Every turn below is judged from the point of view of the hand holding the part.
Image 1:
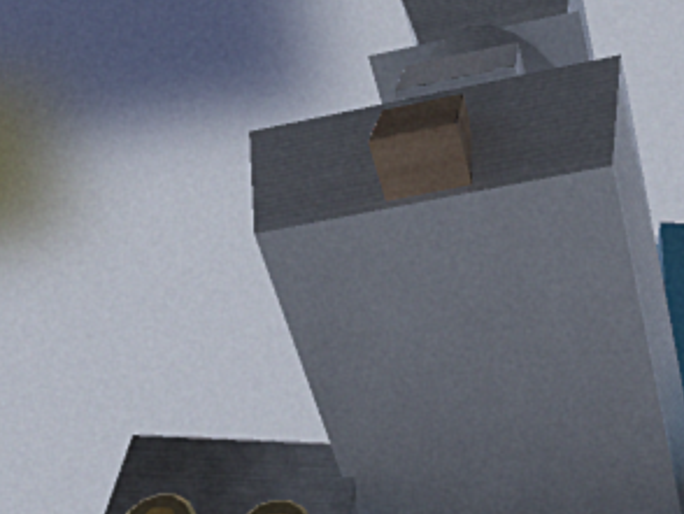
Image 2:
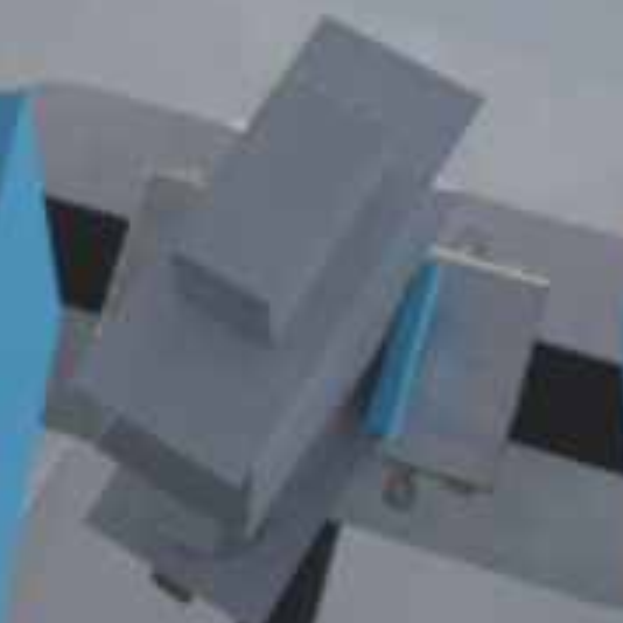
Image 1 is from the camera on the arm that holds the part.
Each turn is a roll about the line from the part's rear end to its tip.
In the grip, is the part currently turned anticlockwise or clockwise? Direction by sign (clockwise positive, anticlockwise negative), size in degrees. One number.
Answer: -14
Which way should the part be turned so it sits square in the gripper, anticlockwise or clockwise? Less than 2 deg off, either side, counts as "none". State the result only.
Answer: clockwise
